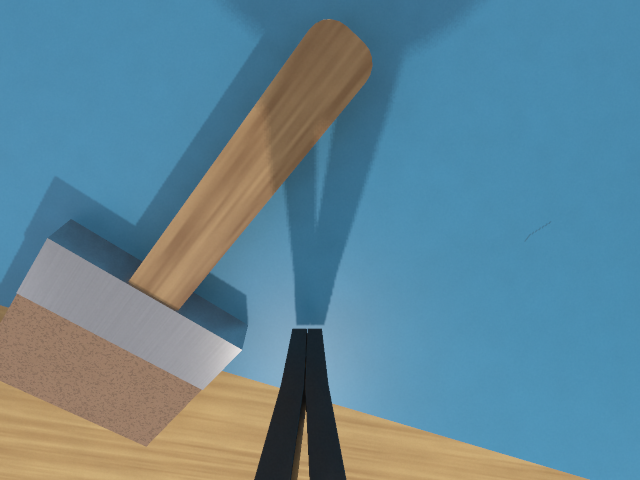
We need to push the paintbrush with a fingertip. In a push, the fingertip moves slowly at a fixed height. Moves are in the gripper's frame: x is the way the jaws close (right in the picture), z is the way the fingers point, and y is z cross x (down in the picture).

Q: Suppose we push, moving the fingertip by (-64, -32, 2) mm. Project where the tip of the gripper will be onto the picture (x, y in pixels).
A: (107, 269)

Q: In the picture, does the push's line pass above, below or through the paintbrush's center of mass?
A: Above it

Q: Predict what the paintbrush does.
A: It slides, and turns counterclockwise by about 20° (seen from above).
